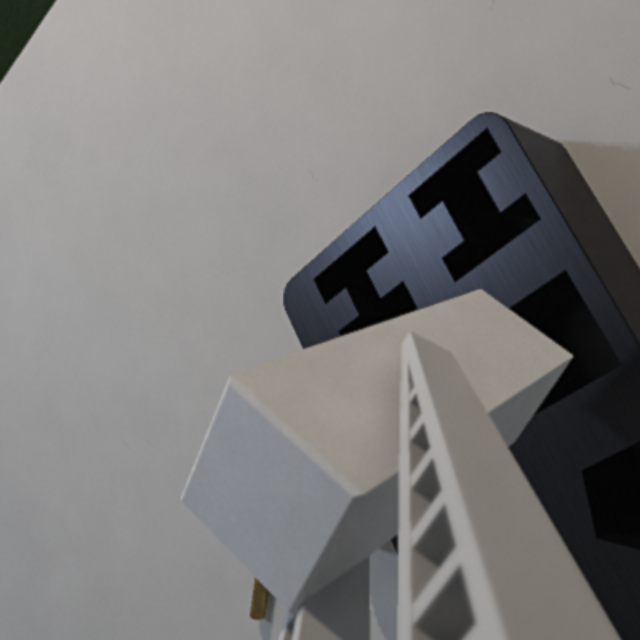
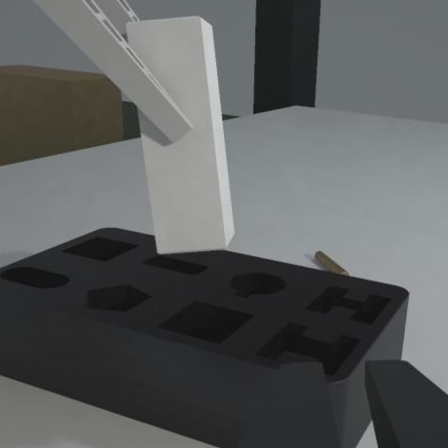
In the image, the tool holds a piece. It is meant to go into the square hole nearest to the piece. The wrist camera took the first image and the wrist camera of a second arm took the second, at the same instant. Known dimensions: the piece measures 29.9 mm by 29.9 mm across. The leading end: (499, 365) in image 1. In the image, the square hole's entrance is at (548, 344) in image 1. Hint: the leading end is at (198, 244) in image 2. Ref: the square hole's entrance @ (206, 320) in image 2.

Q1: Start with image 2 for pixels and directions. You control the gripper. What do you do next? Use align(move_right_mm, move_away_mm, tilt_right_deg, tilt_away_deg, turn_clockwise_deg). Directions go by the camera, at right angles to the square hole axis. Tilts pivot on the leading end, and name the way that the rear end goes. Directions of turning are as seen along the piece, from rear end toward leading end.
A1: align(3.9, -2.7, 7, -8, 23)

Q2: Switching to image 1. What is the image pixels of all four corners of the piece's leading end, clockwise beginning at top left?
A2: (483, 293), (569, 355), (515, 435), (437, 373)

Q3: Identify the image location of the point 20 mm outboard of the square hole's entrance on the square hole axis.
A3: (519, 347)

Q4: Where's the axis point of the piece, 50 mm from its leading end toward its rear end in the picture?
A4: (402, 419)

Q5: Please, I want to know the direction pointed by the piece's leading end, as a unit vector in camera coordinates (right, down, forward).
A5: [0.54, -0.22, 0.81]

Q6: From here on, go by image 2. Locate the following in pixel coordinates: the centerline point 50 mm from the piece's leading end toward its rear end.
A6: (184, 132)

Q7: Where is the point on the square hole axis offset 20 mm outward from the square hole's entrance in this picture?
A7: (206, 281)

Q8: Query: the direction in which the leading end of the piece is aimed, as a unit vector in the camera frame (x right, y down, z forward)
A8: [0.08, 0.97, 0.24]

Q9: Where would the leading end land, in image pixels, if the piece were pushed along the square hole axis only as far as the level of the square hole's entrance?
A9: (198, 318)

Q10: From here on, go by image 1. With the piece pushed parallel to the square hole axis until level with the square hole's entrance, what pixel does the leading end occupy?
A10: (554, 358)

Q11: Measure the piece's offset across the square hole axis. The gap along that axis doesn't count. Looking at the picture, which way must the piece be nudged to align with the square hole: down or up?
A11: Up
